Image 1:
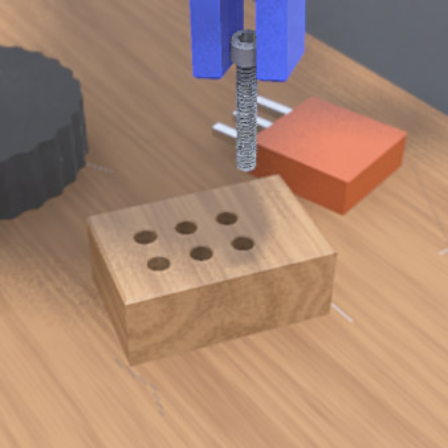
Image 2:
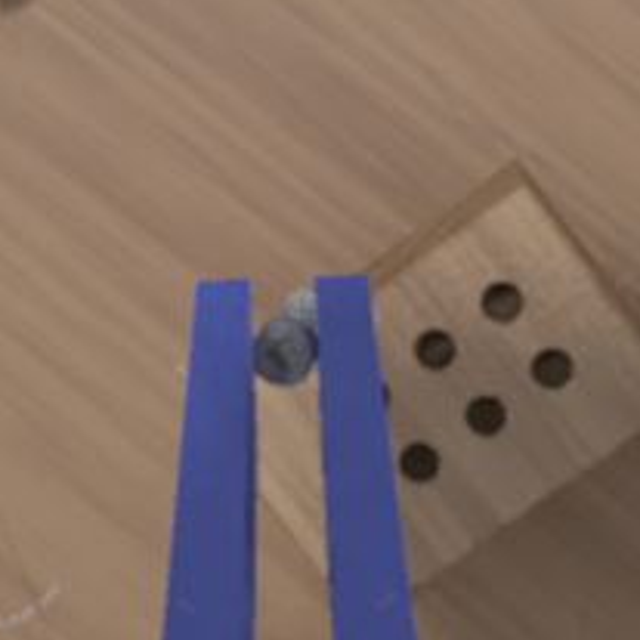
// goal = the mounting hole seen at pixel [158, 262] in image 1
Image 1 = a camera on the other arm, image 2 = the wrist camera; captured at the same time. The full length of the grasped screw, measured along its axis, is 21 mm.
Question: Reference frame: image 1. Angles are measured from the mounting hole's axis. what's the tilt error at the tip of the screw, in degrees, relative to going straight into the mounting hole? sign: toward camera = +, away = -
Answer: -5°
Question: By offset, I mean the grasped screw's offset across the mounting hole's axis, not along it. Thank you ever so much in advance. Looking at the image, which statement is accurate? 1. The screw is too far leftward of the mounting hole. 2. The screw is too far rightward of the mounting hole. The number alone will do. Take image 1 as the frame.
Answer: 2
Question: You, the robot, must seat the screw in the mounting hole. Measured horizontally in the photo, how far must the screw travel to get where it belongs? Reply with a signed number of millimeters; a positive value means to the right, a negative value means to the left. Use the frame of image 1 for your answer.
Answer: -14.5 mm
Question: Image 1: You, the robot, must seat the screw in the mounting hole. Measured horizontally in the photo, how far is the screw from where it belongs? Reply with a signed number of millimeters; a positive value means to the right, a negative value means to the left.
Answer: +14.5 mm
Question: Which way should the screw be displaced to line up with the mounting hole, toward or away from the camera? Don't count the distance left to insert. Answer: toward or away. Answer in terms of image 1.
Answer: away
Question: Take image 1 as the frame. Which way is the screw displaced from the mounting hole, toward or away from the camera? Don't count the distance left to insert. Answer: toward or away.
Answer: toward
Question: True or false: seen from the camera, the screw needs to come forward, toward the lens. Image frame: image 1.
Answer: False
